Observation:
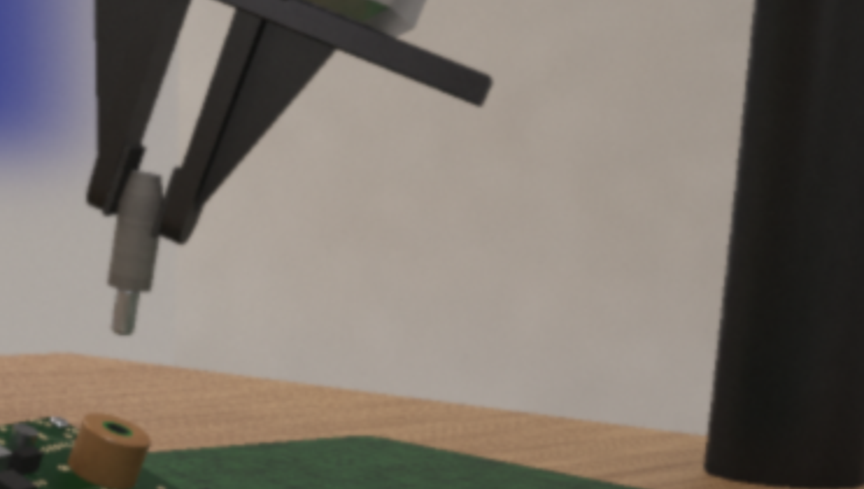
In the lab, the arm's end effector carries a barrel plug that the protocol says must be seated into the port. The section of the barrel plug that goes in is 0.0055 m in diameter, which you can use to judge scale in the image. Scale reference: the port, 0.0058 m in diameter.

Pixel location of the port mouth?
[117, 428]
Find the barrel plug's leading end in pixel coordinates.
[121, 333]
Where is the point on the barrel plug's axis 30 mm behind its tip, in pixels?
[142, 203]
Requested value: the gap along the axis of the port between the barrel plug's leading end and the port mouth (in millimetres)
22.2 mm
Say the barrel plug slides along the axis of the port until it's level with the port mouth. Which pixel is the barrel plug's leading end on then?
[91, 417]
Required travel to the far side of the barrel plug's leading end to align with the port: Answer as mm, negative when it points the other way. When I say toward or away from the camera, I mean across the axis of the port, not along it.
-1.2
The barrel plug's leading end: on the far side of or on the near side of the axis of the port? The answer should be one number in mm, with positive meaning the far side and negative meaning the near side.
1.2
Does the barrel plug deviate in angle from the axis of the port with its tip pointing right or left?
right
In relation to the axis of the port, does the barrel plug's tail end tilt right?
no
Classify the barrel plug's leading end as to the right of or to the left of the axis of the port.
left
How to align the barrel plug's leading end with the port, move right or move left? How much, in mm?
right, 6.7 mm
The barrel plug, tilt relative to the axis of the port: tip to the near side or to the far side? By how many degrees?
near side, 2 degrees
